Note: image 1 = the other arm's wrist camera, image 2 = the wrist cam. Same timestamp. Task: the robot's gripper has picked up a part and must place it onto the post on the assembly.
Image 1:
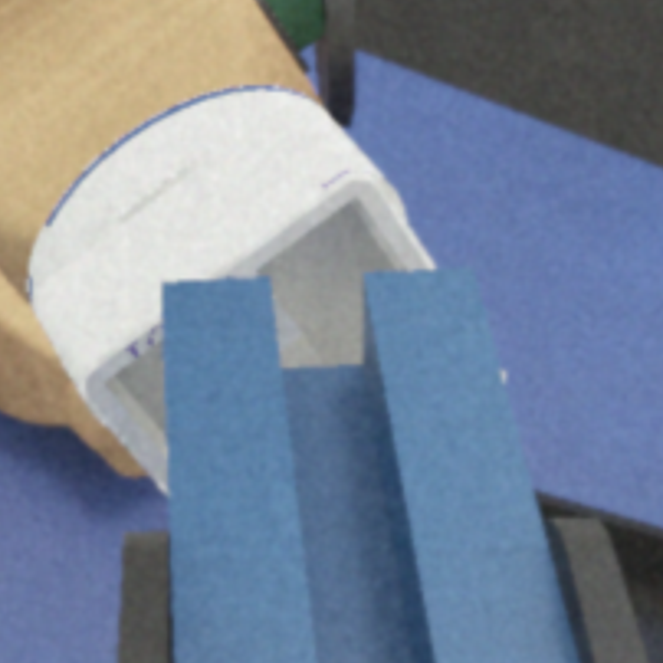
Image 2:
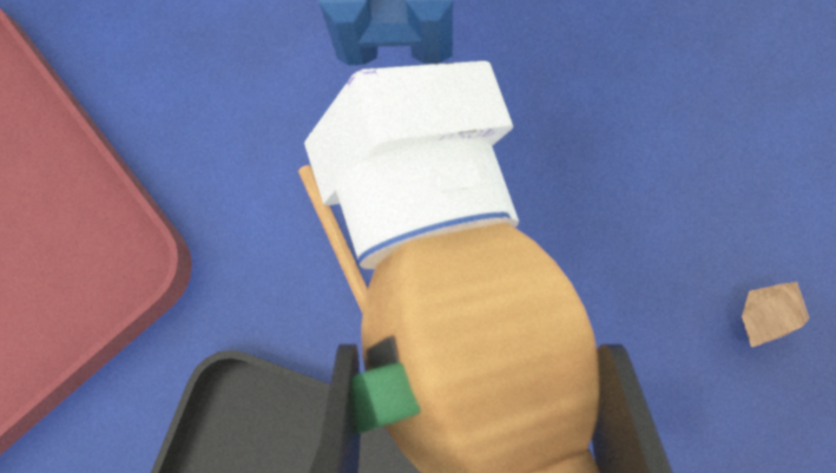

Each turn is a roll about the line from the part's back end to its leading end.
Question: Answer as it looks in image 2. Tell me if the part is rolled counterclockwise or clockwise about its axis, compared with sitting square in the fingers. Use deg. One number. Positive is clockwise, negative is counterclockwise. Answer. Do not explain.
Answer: 28
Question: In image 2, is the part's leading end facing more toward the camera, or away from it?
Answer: away
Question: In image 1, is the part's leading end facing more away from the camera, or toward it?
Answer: toward
